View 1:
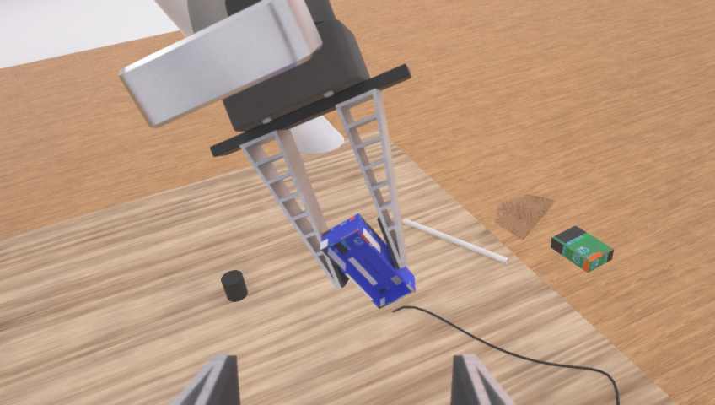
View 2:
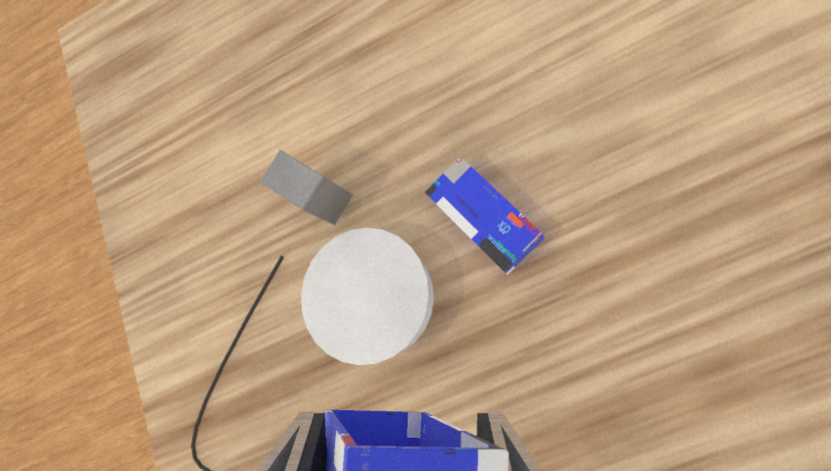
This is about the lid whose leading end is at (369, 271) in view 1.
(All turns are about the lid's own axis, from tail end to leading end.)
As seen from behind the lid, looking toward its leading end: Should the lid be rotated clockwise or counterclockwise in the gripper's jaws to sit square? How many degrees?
12° counterclockwise
